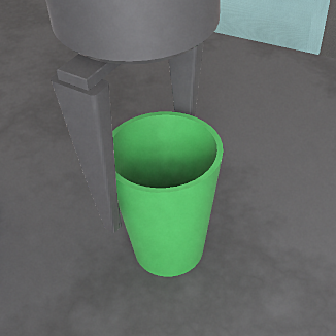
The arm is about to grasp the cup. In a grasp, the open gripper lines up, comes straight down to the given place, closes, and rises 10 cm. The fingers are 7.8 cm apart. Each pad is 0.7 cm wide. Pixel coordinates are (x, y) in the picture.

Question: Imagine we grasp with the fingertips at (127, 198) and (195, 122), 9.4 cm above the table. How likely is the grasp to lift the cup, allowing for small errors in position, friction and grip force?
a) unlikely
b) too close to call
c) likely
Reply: b
